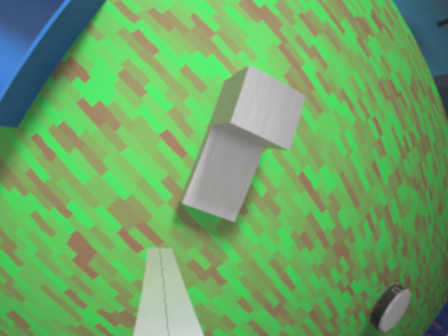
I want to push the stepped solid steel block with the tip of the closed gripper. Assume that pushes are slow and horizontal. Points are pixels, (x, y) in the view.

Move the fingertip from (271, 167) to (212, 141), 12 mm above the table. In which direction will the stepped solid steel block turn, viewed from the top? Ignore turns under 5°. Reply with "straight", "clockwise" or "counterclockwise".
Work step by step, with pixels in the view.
In the view, it goes mostly left.
The center of mass is at (245, 130). Projected to the push's height, it's at (240, 130).
The push's line passes below the center of mass.
Pushing left, below the center of mass, turns it clockwise.
Answer: clockwise
